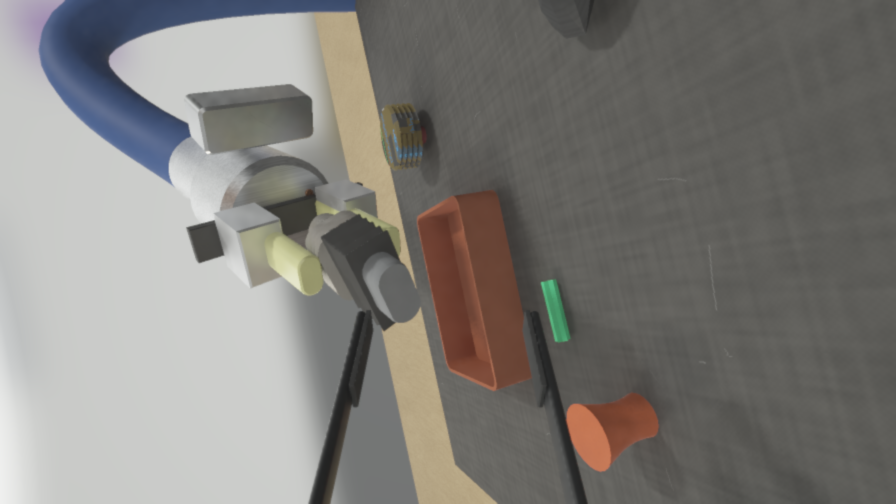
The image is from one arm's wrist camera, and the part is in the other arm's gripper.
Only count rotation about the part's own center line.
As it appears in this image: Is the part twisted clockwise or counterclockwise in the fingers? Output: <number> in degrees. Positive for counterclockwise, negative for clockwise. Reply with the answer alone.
17
